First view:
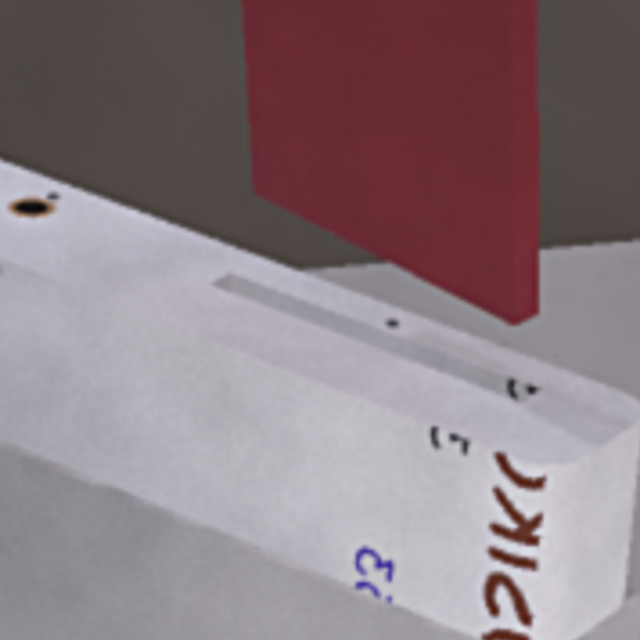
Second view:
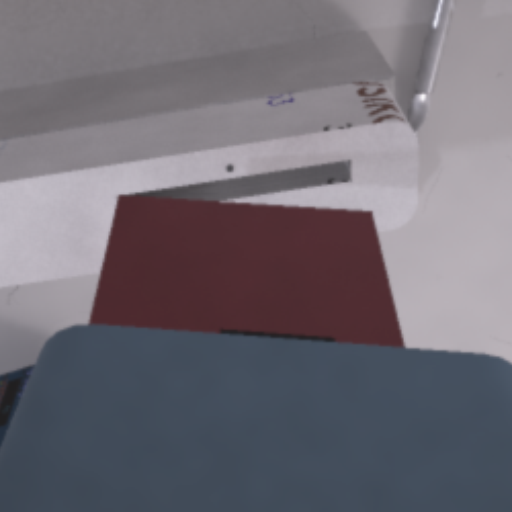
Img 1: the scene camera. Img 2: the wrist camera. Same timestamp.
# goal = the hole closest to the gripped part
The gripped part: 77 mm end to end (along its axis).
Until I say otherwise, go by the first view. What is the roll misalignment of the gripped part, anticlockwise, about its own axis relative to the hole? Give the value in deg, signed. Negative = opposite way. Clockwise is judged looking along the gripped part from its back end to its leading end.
-12
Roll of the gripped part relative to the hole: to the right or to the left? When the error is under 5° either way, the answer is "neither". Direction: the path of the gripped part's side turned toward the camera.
Left
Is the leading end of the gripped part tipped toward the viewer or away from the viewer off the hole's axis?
Away
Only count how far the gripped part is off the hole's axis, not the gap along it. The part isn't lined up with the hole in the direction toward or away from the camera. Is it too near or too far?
Too near
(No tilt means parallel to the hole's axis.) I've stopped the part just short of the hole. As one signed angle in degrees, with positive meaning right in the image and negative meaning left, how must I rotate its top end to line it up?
5°
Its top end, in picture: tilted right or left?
left
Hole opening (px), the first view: (371, 336)
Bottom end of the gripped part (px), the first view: (392, 252)
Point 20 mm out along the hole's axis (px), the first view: (378, 224)
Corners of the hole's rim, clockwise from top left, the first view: (208, 284), (230, 272), (541, 389), (521, 402)
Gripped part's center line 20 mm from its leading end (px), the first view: (388, 139)
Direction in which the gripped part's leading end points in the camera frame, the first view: [0.03, 0.79, 0.61]
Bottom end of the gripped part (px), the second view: (245, 212)
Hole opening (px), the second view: (233, 188)
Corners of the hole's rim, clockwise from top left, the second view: (115, 196), (350, 159), (351, 181), (120, 216)
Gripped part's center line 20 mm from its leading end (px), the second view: (246, 257)
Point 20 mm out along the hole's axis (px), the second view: (234, 221)
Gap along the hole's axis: 15.8 mm
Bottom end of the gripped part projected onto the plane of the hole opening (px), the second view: (244, 186)
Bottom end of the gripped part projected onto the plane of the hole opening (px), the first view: (386, 341)
